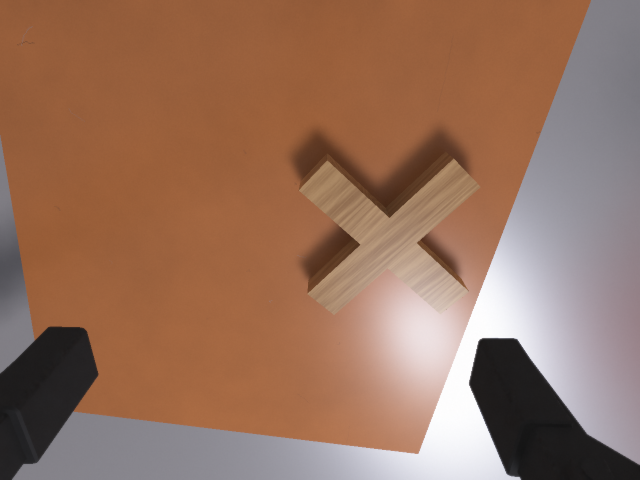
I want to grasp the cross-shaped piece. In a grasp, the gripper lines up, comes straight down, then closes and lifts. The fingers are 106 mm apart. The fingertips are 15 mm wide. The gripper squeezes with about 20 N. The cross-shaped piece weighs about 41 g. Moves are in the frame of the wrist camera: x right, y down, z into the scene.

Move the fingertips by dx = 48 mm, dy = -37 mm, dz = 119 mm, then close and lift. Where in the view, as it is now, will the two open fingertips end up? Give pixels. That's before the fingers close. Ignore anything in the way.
[293, 230] and [479, 234]

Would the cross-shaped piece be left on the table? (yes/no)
no

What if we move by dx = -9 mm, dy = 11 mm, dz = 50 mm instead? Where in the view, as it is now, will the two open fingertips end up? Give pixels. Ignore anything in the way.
[139, 344] and [403, 351]

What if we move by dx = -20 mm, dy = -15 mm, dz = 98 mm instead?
[159, 271] and [364, 276]
